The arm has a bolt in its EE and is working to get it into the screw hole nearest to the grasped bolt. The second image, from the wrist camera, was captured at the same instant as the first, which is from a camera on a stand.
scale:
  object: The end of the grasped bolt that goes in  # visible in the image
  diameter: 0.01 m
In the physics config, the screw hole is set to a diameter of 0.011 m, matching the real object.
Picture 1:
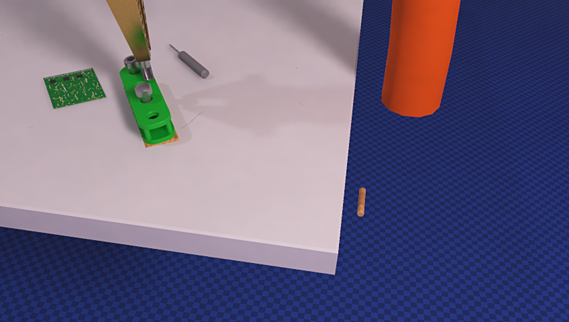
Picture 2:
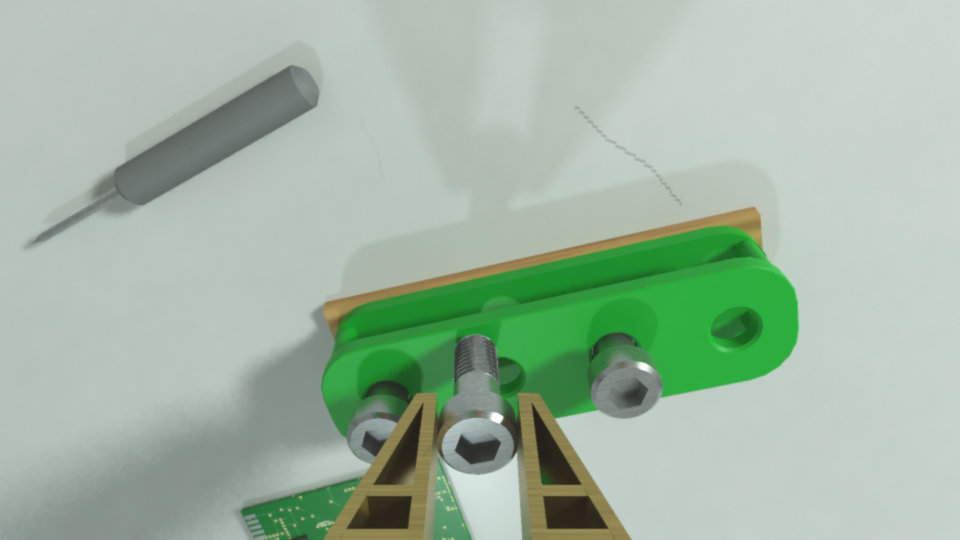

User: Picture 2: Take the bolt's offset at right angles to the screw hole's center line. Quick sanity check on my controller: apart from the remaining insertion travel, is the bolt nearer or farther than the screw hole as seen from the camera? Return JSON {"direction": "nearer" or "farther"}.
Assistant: {"direction": "nearer"}
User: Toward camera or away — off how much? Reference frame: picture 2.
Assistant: 10 mm toward the camera.
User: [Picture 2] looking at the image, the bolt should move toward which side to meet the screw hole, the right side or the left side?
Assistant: the right side
